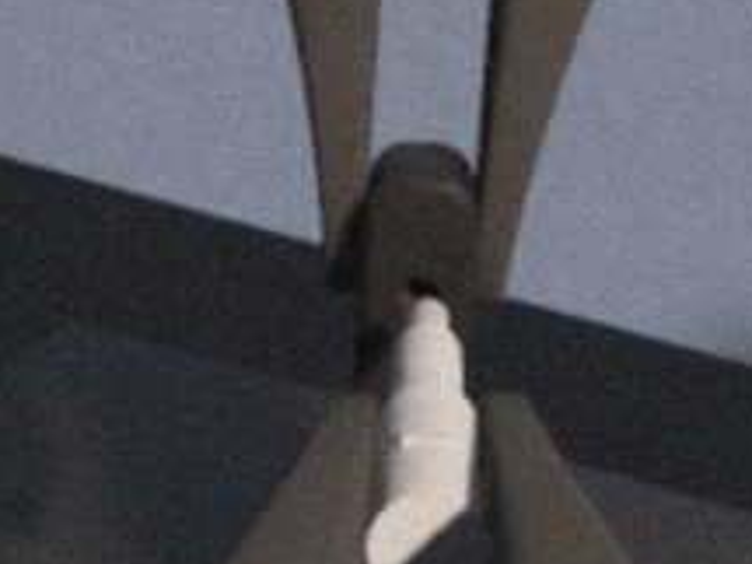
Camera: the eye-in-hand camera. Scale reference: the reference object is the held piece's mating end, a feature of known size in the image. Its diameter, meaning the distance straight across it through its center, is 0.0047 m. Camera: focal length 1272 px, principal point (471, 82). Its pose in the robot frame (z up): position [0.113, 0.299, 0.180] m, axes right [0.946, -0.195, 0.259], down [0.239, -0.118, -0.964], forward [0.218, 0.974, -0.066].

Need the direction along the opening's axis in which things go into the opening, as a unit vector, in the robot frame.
[0.12, 0.98, 0.17]
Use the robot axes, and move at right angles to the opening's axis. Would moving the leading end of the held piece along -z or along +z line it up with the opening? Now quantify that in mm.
-z, 2 mm
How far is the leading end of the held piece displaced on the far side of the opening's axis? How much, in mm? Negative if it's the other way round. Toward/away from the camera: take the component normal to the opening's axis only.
-2
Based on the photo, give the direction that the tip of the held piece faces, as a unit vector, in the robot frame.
[0.13, 0.98, 0.13]
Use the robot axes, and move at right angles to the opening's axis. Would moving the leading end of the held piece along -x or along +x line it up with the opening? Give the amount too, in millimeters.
0 mm
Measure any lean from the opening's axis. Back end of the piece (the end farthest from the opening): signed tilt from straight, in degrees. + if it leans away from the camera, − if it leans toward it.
-3°
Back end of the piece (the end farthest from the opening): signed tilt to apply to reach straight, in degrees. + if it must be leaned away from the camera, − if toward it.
3°
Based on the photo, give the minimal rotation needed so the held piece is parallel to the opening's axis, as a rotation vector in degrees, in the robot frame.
[3, 0, 0]
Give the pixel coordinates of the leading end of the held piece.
(426, 318)
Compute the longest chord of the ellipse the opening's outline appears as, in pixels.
41 px
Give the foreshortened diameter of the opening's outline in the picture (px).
38 px
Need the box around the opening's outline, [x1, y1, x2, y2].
[399, 277, 440, 315]
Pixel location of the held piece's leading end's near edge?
(427, 299)
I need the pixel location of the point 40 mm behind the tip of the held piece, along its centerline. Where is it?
(427, 504)
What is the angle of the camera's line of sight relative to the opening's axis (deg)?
24°
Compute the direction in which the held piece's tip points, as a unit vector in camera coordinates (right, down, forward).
[-0.04, -0.21, 0.98]
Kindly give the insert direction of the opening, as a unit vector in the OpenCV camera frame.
[-0.03, -0.25, 0.97]
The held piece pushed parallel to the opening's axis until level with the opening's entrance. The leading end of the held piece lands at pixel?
(427, 280)
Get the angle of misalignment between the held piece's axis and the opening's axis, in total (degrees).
3°
